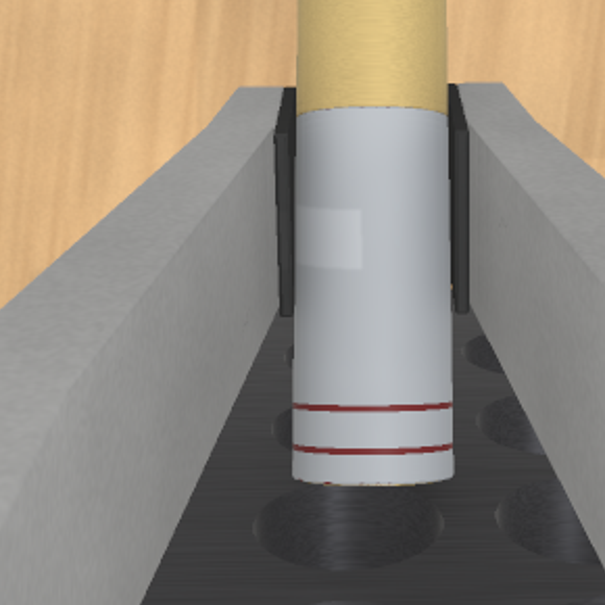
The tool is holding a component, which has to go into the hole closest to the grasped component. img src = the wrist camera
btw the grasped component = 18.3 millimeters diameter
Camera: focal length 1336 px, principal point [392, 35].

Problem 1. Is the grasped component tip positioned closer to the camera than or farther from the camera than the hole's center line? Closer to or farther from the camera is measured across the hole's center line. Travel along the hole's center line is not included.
Farther
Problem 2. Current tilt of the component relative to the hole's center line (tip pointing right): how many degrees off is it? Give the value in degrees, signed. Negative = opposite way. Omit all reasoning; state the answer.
-1
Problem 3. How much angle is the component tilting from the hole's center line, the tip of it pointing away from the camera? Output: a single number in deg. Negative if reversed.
-19
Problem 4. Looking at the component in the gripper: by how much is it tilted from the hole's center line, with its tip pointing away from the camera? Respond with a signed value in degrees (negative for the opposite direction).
-19
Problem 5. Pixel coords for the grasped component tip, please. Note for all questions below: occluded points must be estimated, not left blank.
[373, 478]
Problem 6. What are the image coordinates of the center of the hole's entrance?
[348, 522]
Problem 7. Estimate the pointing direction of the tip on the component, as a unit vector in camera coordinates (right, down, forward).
[0.01, 0.98, -0.22]
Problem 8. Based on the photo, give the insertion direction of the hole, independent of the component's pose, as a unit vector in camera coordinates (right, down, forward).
[0.01, 0.99, 0.11]
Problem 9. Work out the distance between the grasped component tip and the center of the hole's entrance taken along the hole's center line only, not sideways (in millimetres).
2.8 mm
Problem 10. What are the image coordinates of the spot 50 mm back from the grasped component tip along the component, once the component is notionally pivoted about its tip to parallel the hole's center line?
[367, 40]
